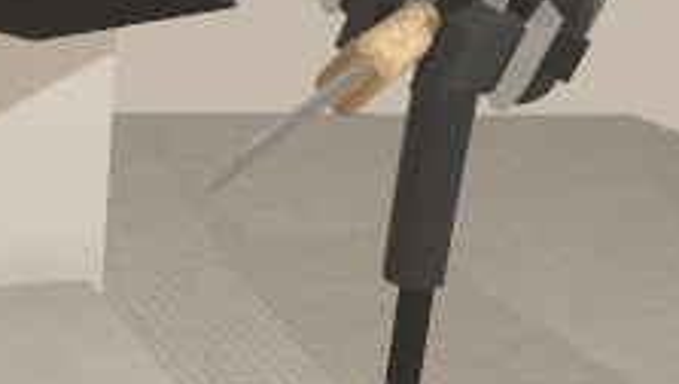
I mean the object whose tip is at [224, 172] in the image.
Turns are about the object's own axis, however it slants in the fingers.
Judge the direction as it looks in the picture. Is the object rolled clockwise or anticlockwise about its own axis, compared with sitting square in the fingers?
Clockwise
